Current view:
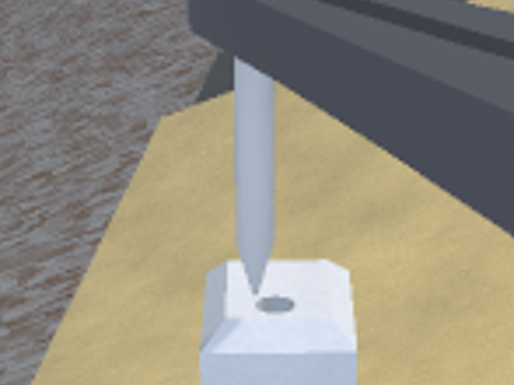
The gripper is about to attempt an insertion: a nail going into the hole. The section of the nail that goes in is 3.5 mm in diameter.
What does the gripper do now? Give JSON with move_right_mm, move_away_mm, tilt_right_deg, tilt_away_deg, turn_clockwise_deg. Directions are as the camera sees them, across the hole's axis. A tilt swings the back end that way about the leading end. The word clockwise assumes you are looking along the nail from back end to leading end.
{"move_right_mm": 1.9, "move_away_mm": 2.7, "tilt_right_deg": 0, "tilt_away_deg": -1, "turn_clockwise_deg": 0}
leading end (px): (255, 294)
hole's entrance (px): (275, 304)
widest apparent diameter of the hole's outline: 40 px
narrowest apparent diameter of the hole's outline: 17 px
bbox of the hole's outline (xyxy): [255, 296, 295, 313]
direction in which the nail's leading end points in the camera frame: [0.00, 0.89, 0.47]
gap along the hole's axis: 2.4 mm
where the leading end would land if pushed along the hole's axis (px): (255, 317)
